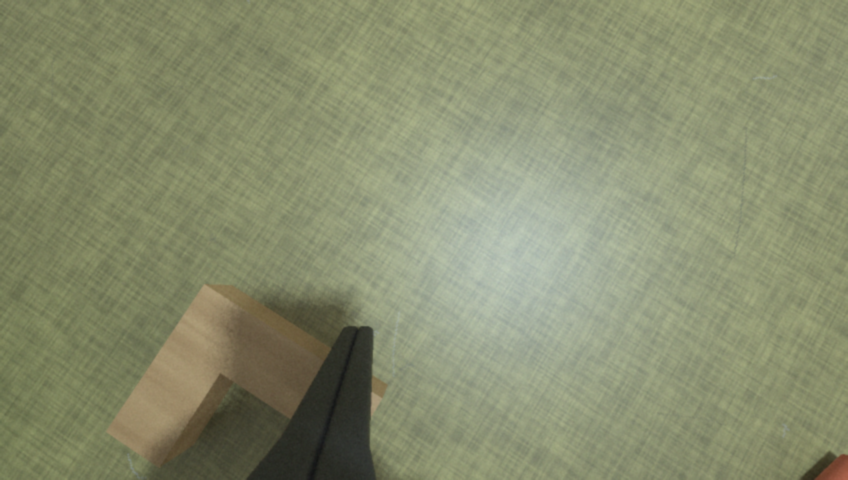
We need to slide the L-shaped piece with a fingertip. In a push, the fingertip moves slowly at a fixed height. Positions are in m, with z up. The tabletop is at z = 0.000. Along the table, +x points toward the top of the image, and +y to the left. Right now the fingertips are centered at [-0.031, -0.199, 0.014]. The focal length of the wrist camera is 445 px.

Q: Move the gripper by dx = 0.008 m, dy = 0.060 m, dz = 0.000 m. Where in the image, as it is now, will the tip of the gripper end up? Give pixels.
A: [198, 308]

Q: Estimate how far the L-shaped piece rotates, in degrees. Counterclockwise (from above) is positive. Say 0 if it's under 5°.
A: 13
